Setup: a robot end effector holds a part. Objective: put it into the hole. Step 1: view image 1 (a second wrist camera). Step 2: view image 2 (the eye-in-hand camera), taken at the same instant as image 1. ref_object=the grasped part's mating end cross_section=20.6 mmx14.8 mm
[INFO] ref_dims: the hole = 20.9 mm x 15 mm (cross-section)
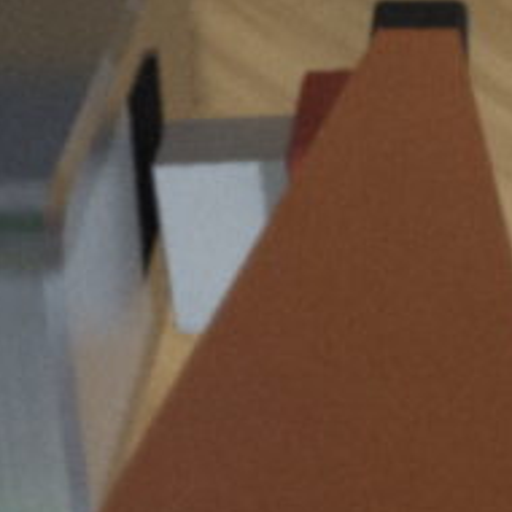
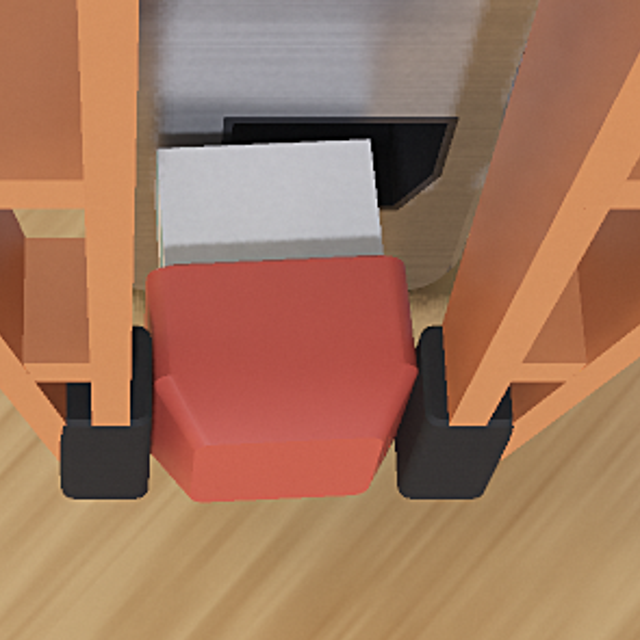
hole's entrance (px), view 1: [149, 150]
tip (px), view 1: [175, 212]
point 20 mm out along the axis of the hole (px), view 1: [339, 150]
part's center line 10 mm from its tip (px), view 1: [268, 207]
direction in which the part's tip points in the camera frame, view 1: [-1.00, 0.05, -0.01]
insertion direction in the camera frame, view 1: [-1.00, 0.00, -0.03]
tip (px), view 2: [257, 184]
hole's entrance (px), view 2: [331, 165]
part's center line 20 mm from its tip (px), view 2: [273, 362]
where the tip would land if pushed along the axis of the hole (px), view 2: [257, 164]
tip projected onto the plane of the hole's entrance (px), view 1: [154, 212]

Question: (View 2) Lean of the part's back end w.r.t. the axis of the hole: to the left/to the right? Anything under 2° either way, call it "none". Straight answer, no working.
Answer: right

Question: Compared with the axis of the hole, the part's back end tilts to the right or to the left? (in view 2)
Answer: right
